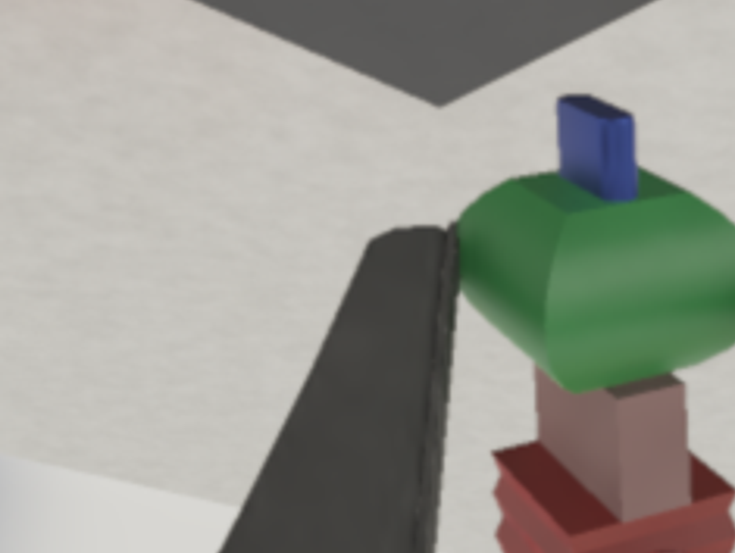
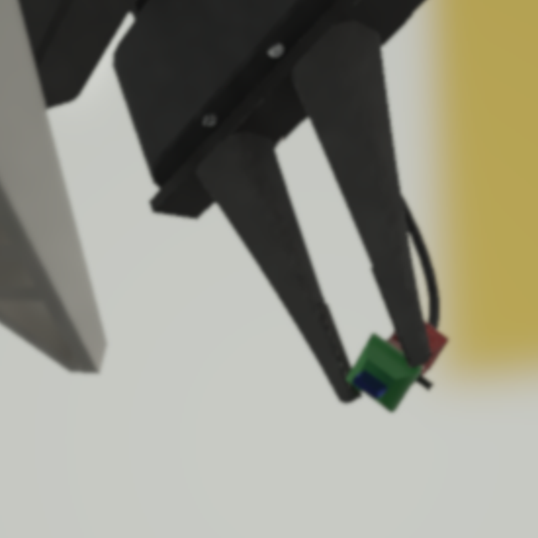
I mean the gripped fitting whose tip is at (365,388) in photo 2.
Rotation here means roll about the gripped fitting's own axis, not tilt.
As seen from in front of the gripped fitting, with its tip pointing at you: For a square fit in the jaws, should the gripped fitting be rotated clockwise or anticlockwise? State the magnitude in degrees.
Clockwise, 25.8°
